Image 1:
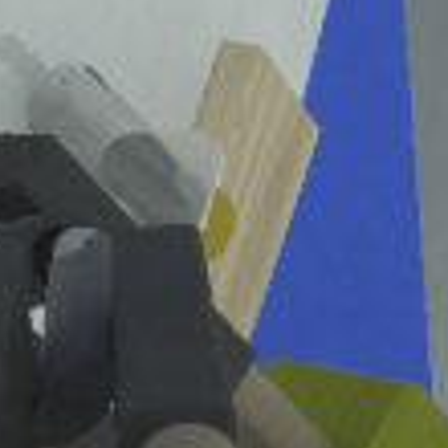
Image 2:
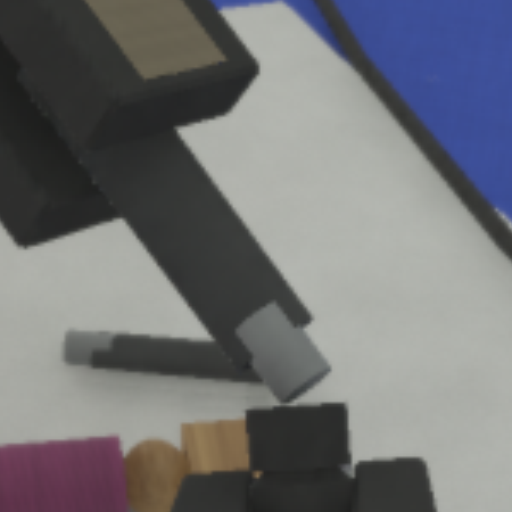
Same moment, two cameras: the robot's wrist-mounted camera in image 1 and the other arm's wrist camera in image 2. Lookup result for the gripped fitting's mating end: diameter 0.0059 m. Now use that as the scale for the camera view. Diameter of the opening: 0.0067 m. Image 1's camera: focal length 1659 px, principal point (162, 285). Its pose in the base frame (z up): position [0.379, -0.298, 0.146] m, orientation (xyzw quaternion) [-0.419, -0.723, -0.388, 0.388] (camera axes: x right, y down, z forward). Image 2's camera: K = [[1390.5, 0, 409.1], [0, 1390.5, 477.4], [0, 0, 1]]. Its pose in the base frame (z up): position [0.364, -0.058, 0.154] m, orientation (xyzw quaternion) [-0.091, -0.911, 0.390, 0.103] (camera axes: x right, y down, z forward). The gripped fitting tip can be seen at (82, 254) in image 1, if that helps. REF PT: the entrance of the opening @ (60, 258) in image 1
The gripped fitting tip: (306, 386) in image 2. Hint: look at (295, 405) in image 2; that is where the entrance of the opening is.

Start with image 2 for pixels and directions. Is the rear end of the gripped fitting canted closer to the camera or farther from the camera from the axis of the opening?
farther
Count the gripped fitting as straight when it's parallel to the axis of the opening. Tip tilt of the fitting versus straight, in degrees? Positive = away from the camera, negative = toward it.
-10°
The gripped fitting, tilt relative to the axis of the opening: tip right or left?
right
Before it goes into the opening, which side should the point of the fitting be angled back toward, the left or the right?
It should be angled back toward the left.
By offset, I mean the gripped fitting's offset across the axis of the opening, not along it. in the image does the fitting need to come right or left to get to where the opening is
left
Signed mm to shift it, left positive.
1 mm
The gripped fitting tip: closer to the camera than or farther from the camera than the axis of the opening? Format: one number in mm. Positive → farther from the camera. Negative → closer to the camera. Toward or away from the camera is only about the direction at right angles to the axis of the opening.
-1
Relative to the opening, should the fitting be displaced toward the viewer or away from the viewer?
Away from the viewer
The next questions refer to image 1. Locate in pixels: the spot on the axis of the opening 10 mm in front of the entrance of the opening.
(105, 252)
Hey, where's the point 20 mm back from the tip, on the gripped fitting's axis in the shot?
(79, 320)
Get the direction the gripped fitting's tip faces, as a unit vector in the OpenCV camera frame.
[-0.03, -0.31, 0.95]
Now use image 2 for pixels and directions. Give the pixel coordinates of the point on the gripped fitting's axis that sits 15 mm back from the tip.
(211, 258)
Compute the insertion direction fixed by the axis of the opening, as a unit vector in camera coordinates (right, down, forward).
[0.07, 1.00, 0.06]
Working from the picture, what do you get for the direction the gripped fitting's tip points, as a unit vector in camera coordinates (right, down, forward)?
[0.60, 0.80, -0.05]
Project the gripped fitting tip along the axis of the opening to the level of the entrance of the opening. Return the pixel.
(308, 404)
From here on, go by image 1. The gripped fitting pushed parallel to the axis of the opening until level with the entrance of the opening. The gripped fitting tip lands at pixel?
(75, 255)
